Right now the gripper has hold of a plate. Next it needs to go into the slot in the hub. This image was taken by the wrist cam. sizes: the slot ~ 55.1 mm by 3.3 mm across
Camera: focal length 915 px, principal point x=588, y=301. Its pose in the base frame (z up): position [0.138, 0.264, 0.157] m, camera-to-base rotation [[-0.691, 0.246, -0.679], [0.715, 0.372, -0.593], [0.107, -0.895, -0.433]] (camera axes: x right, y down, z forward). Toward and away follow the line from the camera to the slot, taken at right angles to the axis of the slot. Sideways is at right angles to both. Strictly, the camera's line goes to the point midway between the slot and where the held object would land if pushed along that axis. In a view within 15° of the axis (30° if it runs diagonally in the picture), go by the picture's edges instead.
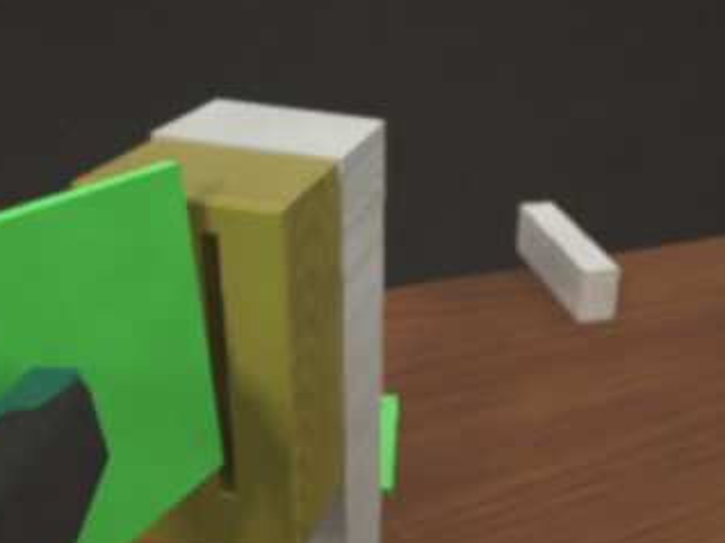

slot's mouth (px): x=217, y=374
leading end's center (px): x=196, y=320
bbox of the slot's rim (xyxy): [197, 234, 235, 495]
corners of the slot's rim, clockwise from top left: x=197, y=234, x=215, y=236, x=235, y=495, x=219, y=493
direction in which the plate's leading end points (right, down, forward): [0.22, -0.34, 0.91]
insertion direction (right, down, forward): [0.08, -0.43, 0.90]
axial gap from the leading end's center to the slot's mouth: 6.6 mm
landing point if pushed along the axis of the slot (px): x=213, y=304
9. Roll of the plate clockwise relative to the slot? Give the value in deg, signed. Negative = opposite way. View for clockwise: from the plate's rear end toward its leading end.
-6
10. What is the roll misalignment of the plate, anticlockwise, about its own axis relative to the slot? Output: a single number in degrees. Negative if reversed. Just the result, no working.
+6
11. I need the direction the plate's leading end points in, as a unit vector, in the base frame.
[-0.86, -0.51, -0.07]
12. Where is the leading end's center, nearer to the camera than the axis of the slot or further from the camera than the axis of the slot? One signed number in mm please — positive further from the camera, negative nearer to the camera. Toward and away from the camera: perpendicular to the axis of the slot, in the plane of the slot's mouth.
-11.3
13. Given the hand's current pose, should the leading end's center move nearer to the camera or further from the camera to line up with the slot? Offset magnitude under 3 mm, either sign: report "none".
further
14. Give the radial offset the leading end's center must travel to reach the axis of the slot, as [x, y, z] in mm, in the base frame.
[0.2, -0.2, -14.5]
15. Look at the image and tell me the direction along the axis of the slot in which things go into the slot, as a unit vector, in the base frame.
[-0.77, -0.64, 0.00]
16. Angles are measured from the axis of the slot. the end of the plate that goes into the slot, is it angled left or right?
right
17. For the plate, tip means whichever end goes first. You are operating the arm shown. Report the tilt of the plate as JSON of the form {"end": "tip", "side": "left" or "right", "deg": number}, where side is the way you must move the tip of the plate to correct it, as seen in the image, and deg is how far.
{"end": "tip", "side": "left", "deg": 9}
